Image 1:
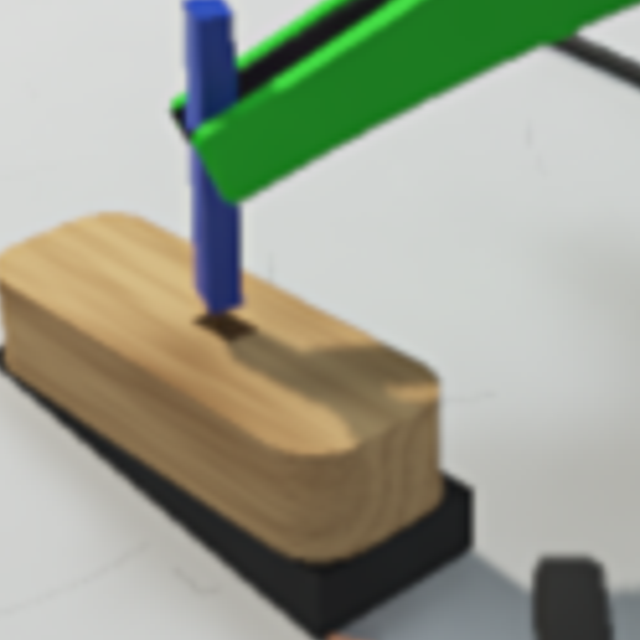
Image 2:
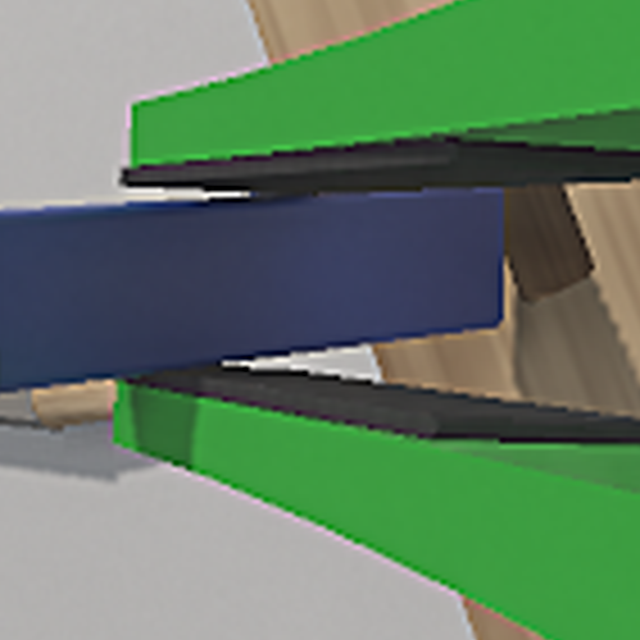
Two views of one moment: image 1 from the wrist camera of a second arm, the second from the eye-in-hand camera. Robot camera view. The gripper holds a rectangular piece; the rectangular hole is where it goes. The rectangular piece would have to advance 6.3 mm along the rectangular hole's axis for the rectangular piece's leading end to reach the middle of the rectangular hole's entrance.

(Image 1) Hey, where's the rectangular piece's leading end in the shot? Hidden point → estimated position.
(218, 296)

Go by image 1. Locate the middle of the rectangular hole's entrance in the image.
(224, 324)

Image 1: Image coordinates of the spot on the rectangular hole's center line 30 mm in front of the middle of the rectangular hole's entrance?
(210, 149)

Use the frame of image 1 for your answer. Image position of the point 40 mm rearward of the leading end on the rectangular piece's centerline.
(209, 50)

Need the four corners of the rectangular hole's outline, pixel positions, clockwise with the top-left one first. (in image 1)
(189, 320), (220, 306), (261, 328), (229, 343)

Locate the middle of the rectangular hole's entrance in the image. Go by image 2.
(534, 223)

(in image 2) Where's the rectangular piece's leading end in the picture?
(465, 256)

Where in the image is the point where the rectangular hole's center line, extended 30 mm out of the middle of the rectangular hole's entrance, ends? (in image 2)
(235, 247)

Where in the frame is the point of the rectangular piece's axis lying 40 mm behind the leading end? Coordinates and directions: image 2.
(45, 295)

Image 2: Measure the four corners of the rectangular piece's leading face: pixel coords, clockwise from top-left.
(429, 184), (504, 184), (502, 329), (428, 324)

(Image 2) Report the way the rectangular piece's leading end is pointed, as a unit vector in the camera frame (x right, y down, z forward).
[0.78, -0.10, 0.61]

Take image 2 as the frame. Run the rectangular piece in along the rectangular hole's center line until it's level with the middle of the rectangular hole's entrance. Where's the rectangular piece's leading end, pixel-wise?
(521, 250)

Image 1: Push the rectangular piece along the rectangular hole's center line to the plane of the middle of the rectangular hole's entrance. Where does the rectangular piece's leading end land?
(221, 331)

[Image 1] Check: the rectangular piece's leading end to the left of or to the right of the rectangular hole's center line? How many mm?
Left, 0.6 mm

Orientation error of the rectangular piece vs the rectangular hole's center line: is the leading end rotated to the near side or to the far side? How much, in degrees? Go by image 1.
Near side, 1 degree

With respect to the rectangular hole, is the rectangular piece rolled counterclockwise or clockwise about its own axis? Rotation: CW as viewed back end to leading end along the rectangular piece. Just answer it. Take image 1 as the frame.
Clockwise

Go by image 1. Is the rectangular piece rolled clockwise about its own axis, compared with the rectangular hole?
Yes

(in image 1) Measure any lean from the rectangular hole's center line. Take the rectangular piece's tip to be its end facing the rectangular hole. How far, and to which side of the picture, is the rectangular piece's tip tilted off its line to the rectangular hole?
2° to the left

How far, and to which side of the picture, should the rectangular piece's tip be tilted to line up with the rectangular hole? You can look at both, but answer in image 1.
2° to the right

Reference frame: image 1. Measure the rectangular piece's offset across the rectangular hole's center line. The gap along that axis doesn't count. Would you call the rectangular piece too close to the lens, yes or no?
Yes

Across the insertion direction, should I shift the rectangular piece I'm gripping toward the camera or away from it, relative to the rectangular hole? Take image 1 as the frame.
I should shift it away from the camera.
